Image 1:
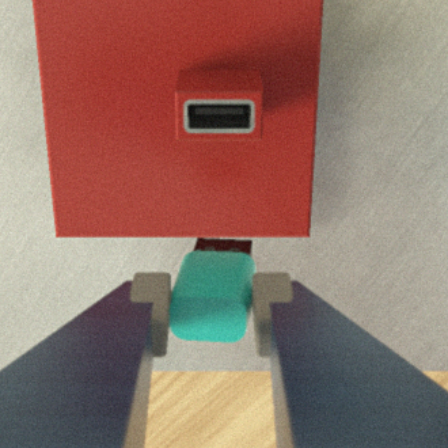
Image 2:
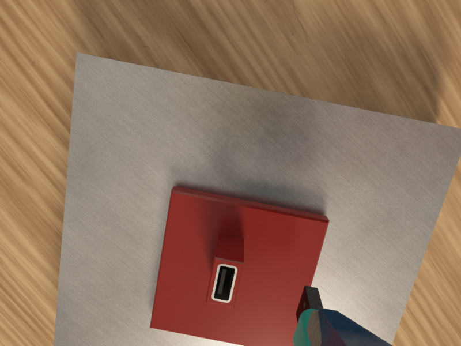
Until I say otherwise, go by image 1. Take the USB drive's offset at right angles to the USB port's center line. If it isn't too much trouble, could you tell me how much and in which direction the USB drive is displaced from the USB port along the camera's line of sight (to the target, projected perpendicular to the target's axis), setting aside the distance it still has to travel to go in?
27.8 mm away from the camera
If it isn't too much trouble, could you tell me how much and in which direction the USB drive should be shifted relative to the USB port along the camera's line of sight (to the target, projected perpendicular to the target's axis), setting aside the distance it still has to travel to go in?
27.8 mm toward the camera
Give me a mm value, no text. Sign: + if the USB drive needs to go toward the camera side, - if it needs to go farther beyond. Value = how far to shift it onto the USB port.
27.8
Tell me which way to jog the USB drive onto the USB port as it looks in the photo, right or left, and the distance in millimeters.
Left, 0.7 millimeters
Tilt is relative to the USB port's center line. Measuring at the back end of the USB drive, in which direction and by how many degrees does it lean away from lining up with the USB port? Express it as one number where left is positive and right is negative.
+6°
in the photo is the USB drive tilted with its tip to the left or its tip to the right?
right
